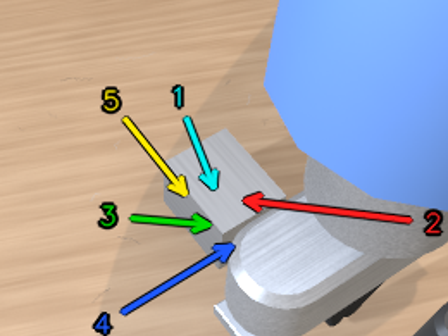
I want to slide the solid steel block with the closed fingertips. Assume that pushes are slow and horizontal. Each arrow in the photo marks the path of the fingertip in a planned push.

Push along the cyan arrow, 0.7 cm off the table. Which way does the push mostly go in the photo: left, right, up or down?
down

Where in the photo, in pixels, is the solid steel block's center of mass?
(222, 198)

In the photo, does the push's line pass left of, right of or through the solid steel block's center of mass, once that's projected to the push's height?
Through it

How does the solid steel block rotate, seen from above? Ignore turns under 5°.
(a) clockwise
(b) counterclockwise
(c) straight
c
